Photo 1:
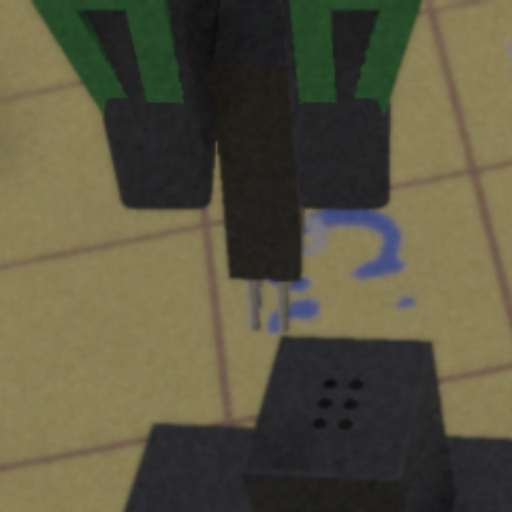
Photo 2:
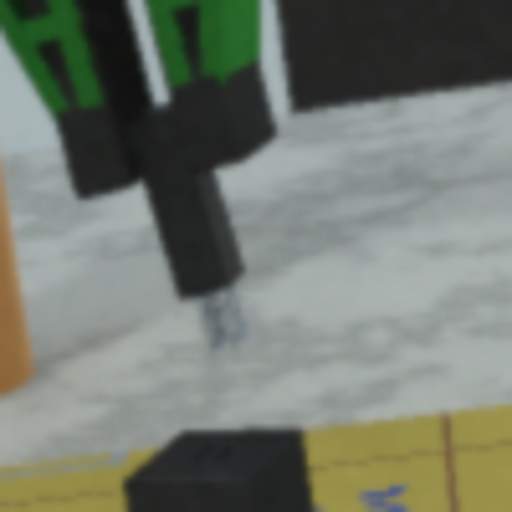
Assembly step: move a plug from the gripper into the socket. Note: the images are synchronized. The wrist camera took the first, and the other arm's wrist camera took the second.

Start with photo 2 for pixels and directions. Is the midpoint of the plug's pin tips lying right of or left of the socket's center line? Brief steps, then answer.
Tip at (231, 345), socket at (213, 452)
Gap along the axis ≈ 12.3 mm
Pushed straight in, it lands at (246, 449)
Its miss has a component of 33.3 px right
Scale that way ≈ 8.78 px/mm
Offset = 33.3 / 8.78 = 3.8 mm
So: Right
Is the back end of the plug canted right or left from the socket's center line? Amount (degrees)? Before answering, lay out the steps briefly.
Tip at (231, 345)
20 mm back along its center line: (179, 176)
If it were straight, that would be at (205, 172)
The difference has a component of 27.0 px left
At about 9.01 px/mm, that's 27.0 / 9.01 = 3.0 mm
Its back end leans asin(3.0 / 20) = 9° that way, so its tip points right
So: 9° left
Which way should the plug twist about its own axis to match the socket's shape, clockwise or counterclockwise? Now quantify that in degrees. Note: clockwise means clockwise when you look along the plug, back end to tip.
9° clockwise
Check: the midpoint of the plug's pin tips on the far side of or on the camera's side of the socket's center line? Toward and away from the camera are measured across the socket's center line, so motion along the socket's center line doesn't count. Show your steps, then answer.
Photo 2: tip at (231, 345), socket at (213, 452)
Photo 1: tip at (271, 306), socket at (337, 402)
Let g be the gap along the axis, d the offset away from photo 2's camera, and s the offset to the right in photo 2
s ≈ 3.8 mm
In photo 2 it looks 11.5 mm out along the axis: 0.96 g + 0.28 d = 11.5
In photo 1 it looks 9.4 mm out along the axis: 0.71 g - 0.71 d - 0.03 s = 9.4
Solving: g = 12.3 mm, d = -1.1 mm
So: Camera's side
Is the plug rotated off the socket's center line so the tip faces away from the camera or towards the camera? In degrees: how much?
5° towards
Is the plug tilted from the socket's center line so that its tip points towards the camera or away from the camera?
Towards
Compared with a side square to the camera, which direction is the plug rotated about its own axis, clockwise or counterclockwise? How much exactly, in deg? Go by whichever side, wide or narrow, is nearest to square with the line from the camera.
Can't tell exactly from this view: probably between 50° clockwise and 6° clockwise. I'd look again from closer, or from another side.
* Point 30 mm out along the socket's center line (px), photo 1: (275, 131)
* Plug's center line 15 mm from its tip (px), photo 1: (263, 168)
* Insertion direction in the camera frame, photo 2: [0.15, 0.95, 0.26]
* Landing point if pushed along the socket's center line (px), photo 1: (297, 404)
